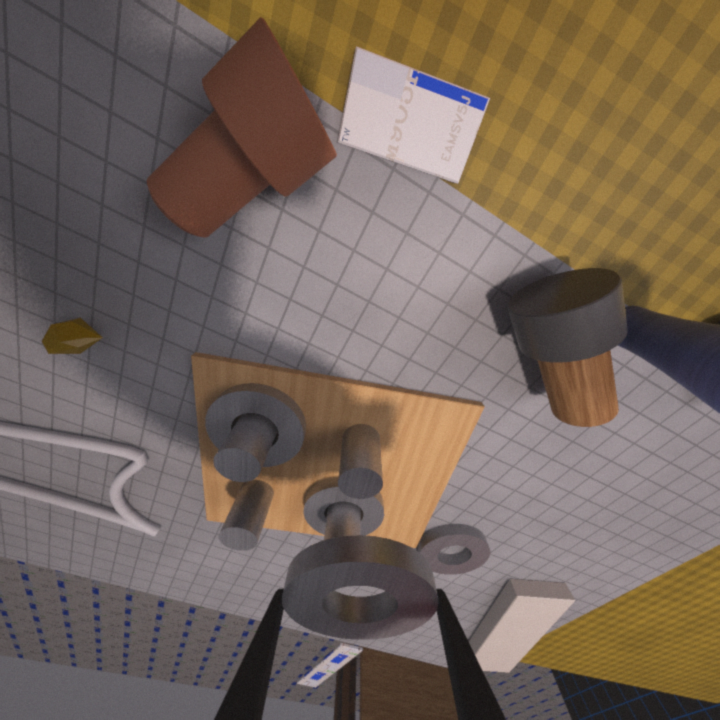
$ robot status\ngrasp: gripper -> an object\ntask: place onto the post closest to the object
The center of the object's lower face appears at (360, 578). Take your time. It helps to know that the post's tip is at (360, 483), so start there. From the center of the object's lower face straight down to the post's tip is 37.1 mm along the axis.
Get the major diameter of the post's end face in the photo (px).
45
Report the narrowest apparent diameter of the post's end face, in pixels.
31
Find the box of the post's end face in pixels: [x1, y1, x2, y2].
[337, 467, 382, 498]
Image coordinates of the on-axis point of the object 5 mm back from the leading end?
(360, 595)
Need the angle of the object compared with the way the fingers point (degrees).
2
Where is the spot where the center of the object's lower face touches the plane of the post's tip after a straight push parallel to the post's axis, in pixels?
(361, 489)
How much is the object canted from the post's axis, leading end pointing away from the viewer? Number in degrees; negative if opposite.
0
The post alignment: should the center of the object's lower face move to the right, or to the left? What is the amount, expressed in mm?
0.5 mm left
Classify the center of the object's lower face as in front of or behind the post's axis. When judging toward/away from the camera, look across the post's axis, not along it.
behind
